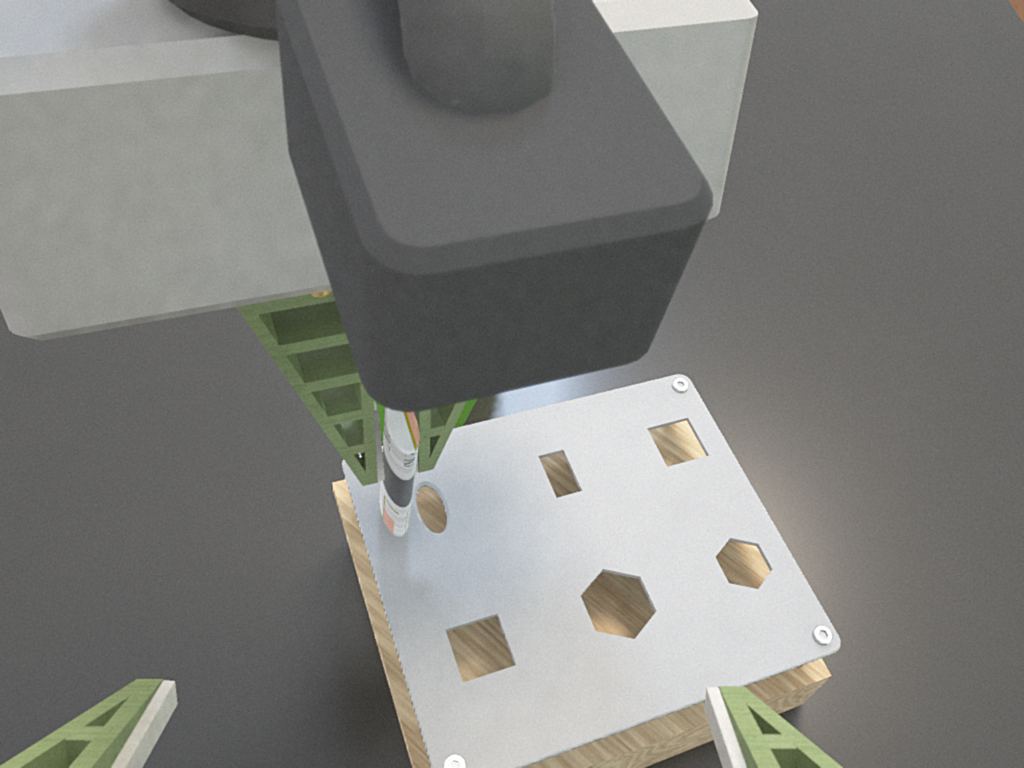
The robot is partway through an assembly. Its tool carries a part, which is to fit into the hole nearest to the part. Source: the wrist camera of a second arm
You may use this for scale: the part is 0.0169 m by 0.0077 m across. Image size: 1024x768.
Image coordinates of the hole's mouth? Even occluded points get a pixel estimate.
(431, 507)
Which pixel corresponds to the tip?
(393, 511)
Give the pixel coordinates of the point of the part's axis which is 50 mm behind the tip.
(401, 434)
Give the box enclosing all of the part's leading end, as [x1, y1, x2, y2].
[381, 488, 406, 535]
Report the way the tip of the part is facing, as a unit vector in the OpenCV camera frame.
[-0.15, 0.52, 0.84]
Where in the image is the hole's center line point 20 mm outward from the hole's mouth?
(434, 474)
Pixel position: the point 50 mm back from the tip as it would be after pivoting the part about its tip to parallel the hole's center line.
(395, 419)
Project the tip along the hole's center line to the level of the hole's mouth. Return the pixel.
(393, 517)
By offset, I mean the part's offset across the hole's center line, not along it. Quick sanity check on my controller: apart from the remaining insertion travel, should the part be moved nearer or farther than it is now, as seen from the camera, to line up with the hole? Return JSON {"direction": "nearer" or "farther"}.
{"direction": "farther"}
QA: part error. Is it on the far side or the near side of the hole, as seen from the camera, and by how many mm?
Near side, 4.0 mm
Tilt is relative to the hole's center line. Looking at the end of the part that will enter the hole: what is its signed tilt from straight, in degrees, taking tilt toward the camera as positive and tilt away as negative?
-5°
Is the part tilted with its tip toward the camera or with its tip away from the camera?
It's tilted 5° with its tip away from the camera.
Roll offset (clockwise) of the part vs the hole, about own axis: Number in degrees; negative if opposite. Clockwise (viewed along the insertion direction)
1
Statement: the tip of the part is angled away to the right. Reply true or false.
false
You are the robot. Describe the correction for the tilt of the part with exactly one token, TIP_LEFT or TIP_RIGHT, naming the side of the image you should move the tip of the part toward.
TIP_RIGHT
